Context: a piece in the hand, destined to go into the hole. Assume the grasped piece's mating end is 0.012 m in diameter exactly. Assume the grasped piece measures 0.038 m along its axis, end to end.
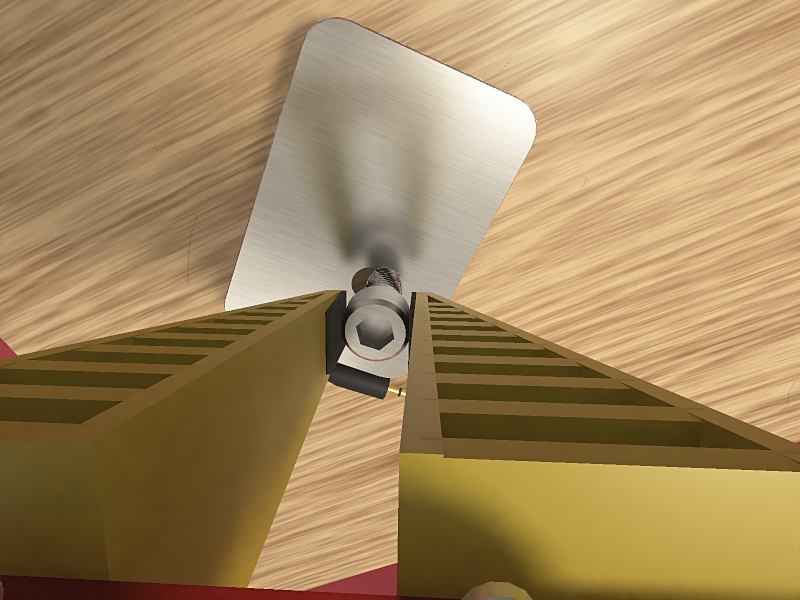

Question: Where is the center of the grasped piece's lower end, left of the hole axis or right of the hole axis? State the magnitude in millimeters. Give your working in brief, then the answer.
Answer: Tip at (385, 283), hole at (370, 284)
Gap along the axis ≈ 0.9 mm
Pushed straight in, it lands at (385, 282)
Its miss has a component of 15.0 px right
Scale that way ≈ 3.02 px/mm
Offset = 15.0 / 3.02 = 5.0 mm
Answer: 5.0 mm right
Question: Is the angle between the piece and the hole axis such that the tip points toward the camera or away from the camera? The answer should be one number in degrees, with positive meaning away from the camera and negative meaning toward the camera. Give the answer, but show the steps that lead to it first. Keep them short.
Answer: Tip at (385, 283)
30 mm back along its center line: (377, 320)
If it were straight, that would be at (384, 331)
The difference has a component of 10.1 px toward the camera
At about 3.06 px/mm, that's 10.1 / 3.06 = 3.3 mm
Its tail end leans asin(3.3 / 30) = 6° that way, so its tip points away from the camera
Answer: 6
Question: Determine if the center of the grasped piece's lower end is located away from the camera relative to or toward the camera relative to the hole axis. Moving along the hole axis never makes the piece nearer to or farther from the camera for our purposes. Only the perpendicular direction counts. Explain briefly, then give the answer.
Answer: Tip at (385, 283), hole at (370, 284)
Gap along the axis ≈ 0.9 mm
Pushed straight in, it lands at (385, 282)
Its miss has a component of 2.9 px toward the camera
Scale that way ≈ 2.69 px/mm
Offset = 2.9 / 2.69 = 1.1 mm
Answer: toward
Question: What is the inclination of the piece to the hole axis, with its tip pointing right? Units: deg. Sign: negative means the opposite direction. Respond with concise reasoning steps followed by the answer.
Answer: Tip at (385, 283)
30 mm back along its center line: (377, 320)
If it were straight, that would be at (384, 331)
The difference has a component of 7.3 px left
At about 3.58 px/mm, that's 7.3 / 3.58 = 2.0 mm
Its tail end leans asin(2.0 / 30) = 4° that way, so its tip points right
Answer: 4
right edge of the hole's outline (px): (388, 285)
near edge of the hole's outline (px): (370, 267)
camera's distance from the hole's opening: 17.9 cm
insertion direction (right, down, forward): [-0.01, -0.48, 0.88]
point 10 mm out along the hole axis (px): (369, 298)
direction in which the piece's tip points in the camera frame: [0.06, -0.38, 0.92]
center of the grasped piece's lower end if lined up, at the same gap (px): (369, 285)
